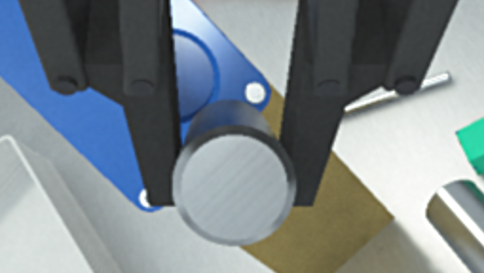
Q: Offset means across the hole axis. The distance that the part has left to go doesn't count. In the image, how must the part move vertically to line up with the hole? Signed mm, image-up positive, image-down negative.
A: +18.6 mm
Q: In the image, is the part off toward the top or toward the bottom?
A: Bottom
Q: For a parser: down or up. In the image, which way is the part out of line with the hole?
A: down
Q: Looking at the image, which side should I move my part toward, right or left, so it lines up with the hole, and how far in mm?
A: Left, 18.5 mm
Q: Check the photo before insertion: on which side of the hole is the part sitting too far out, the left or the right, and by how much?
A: The right, 18.5 mm
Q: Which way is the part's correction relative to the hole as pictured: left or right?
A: Left
